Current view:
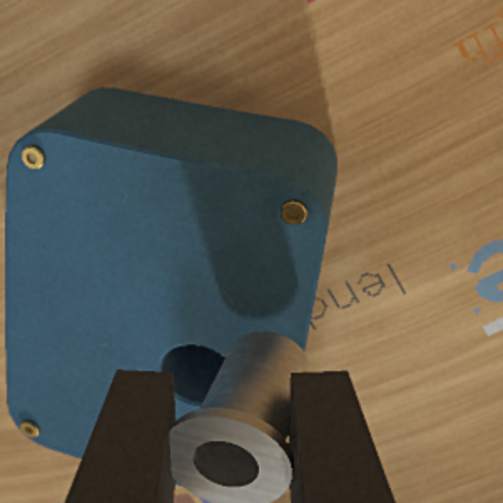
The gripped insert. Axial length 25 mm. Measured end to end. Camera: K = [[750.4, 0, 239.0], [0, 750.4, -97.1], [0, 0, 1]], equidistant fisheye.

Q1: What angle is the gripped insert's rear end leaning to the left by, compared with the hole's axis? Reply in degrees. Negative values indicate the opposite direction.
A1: +4
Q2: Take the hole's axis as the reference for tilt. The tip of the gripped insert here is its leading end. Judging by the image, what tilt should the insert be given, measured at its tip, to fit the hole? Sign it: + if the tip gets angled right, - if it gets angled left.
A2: -4°
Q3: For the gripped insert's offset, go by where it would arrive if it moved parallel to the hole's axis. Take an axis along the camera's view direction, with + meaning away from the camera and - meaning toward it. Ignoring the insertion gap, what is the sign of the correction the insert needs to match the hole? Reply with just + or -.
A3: +
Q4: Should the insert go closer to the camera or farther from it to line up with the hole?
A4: Farther
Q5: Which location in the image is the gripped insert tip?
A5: (268, 363)
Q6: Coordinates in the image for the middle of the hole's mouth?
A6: (197, 376)
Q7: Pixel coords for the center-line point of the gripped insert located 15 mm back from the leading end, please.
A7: (244, 420)
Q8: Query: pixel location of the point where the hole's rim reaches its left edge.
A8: (160, 363)
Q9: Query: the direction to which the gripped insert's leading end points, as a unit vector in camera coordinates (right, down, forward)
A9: [0.25, -0.02, 0.97]
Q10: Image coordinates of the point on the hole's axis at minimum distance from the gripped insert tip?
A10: (189, 394)
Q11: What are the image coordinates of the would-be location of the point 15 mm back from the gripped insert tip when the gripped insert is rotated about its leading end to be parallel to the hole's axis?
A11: (251, 421)
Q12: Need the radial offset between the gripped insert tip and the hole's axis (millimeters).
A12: 15.7 mm
